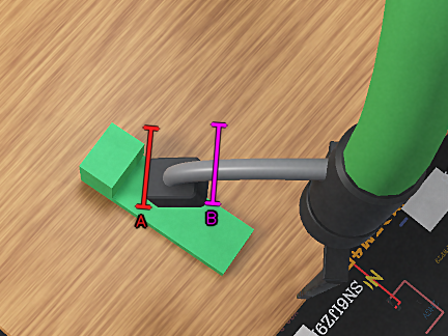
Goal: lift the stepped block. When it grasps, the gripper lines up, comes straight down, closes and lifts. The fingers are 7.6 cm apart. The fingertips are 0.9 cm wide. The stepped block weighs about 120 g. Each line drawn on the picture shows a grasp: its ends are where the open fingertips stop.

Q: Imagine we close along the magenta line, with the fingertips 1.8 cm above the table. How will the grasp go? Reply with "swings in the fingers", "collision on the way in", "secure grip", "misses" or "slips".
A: misses
